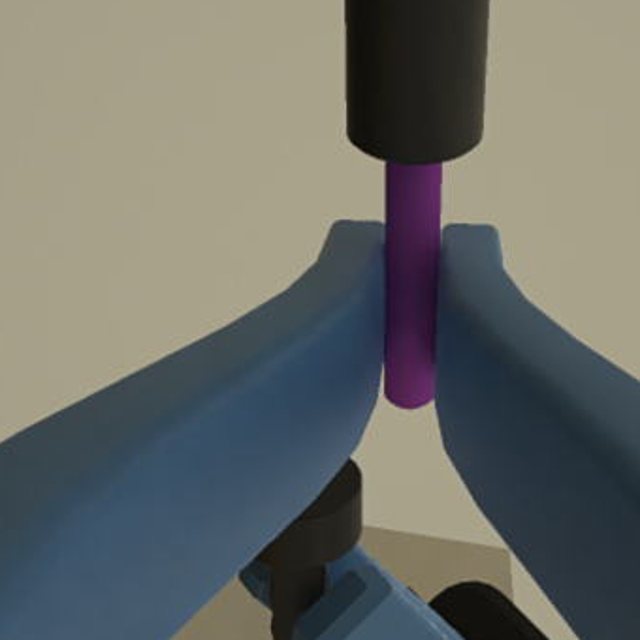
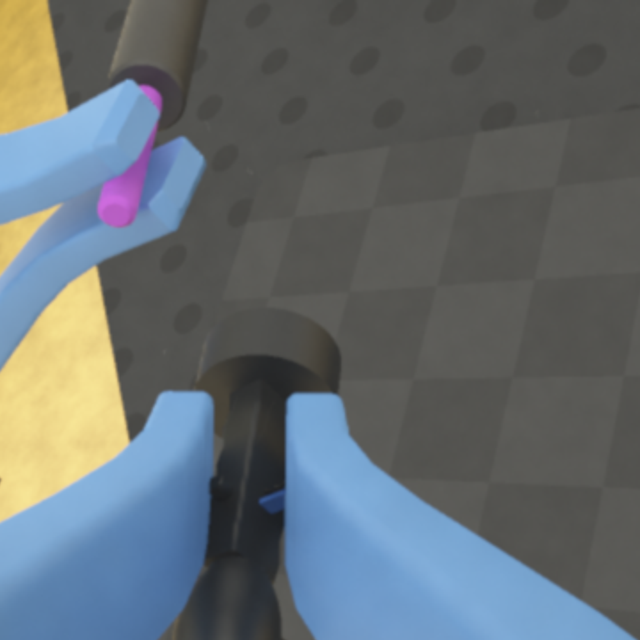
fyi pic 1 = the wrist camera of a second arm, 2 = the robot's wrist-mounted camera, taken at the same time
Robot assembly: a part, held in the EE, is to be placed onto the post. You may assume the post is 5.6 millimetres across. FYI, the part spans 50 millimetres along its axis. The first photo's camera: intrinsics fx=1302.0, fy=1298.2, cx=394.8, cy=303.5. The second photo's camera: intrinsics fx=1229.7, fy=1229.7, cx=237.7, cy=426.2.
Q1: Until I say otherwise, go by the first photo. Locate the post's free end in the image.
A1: [409, 398]
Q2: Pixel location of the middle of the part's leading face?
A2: [297, 477]
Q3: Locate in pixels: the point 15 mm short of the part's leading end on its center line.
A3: [299, 564]
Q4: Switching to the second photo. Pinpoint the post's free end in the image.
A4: [116, 215]
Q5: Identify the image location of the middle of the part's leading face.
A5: [272, 357]
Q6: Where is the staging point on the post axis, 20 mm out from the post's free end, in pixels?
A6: [93, 304]
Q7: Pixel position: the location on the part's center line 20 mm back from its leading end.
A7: [252, 479]
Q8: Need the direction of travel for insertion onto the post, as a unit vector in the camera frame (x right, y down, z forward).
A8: [0.08, -0.71, 0.70]
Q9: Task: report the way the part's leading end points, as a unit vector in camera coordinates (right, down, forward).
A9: [0.13, -0.74, 0.66]
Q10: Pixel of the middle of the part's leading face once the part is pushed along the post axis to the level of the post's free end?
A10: [284, 224]
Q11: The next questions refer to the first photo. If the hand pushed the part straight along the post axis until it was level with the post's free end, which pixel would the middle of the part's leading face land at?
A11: [290, 302]
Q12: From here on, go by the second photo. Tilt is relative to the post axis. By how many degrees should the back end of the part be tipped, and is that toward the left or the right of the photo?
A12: 2°, toward the right.
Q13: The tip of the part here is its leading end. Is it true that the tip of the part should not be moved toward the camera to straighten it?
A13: Yes
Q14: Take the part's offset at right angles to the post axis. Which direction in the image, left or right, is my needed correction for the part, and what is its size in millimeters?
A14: Left, 24 mm
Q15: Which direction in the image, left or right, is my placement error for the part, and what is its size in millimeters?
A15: Right, 24 mm
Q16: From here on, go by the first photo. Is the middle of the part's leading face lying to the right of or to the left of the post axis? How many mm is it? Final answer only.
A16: 14 mm left
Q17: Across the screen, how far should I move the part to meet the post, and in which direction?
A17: 14 mm to the right
